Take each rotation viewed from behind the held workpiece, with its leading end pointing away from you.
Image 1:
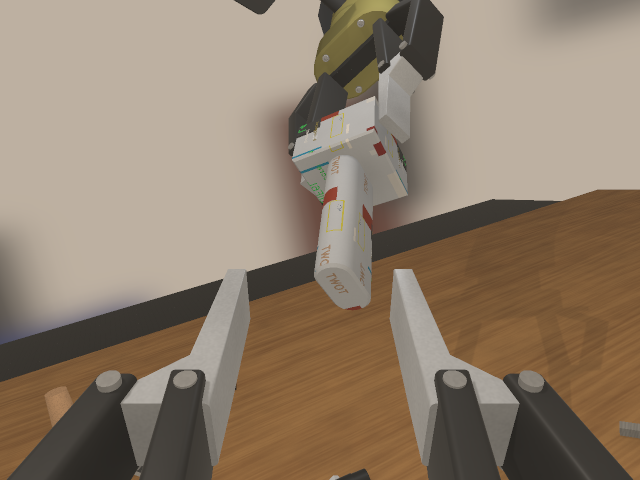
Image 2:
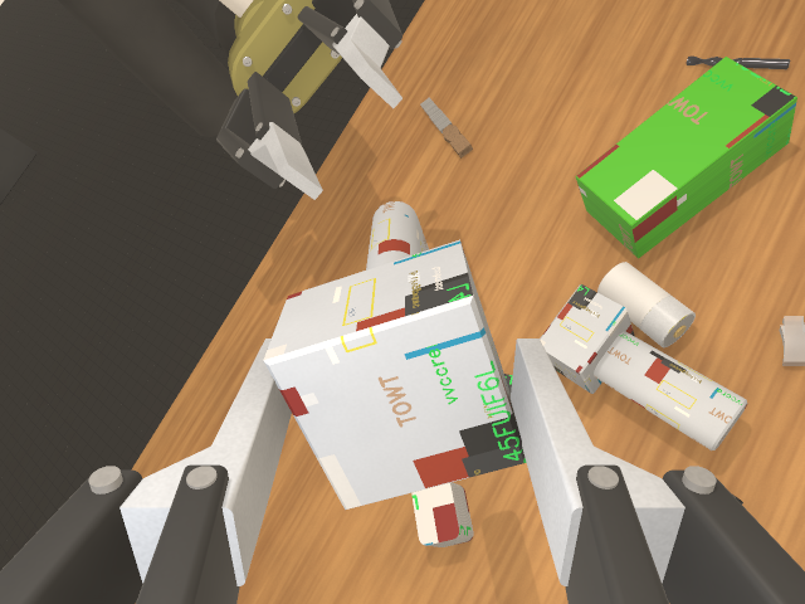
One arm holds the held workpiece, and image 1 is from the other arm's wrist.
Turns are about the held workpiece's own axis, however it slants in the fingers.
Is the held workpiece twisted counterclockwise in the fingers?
yes

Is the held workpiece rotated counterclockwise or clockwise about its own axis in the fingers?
counterclockwise
